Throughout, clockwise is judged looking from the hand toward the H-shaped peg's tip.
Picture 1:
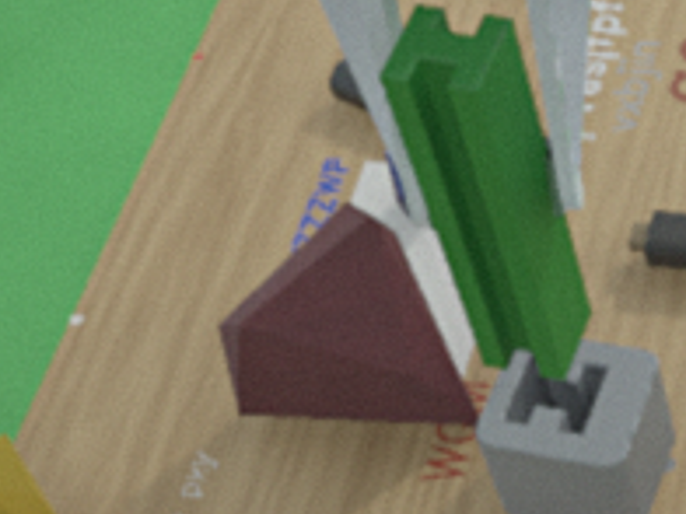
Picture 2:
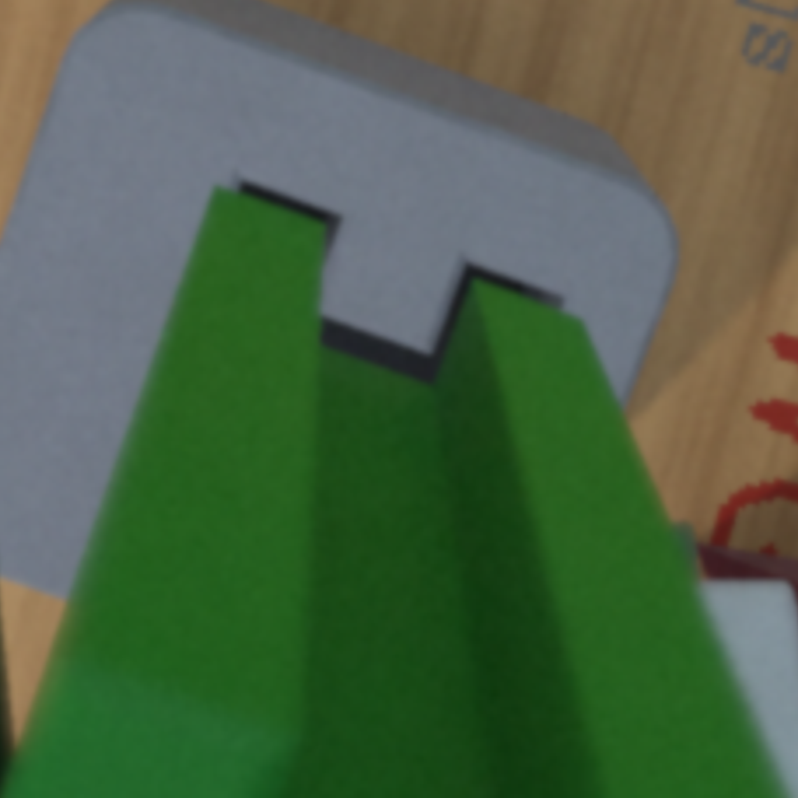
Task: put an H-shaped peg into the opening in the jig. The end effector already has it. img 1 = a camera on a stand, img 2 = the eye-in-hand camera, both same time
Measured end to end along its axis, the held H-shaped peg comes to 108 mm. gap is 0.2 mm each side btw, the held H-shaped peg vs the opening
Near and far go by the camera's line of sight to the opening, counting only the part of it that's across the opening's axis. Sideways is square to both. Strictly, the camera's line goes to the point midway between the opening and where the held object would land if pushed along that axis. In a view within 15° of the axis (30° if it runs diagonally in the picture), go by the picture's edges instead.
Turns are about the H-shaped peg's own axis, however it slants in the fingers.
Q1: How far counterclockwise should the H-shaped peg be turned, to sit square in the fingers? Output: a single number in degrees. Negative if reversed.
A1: 20

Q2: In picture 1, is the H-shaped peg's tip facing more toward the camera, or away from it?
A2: Away

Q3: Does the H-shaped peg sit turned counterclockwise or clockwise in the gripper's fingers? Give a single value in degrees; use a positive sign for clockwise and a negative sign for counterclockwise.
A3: 20
